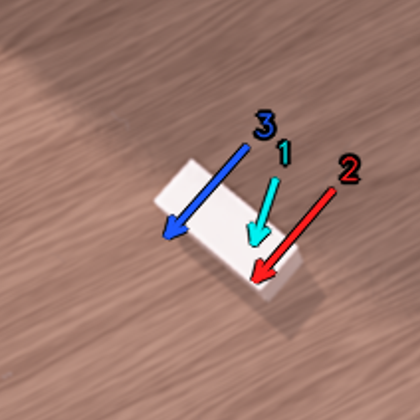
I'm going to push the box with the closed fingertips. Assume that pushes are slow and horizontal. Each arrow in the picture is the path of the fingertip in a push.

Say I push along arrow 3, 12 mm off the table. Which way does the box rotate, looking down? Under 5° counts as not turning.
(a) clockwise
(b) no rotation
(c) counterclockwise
c
